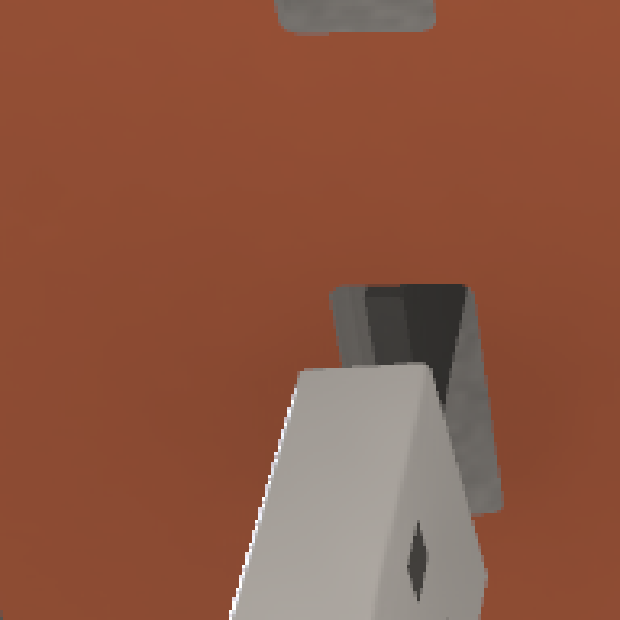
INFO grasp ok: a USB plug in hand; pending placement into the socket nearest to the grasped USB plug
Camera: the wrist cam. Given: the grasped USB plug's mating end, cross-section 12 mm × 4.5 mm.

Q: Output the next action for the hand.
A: Twist the USB plug 4.2° clockwise, as seen from its back end. Then guide it straight in.
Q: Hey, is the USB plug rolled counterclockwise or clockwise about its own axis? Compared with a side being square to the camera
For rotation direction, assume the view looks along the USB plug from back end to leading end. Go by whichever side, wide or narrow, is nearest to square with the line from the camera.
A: Counterclockwise
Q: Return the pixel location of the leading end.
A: [397, 473]
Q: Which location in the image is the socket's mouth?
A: [419, 404]
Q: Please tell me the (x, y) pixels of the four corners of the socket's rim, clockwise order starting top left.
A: [327, 286], [472, 283], [504, 513], [370, 517]
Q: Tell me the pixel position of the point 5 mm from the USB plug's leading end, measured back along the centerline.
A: [369, 596]
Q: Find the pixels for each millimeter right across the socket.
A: 27.9
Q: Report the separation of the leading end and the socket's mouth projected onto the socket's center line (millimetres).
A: 3.1 mm
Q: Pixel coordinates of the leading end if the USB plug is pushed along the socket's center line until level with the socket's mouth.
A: [412, 404]
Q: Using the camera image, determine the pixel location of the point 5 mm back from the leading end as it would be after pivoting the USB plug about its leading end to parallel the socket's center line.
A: [372, 595]
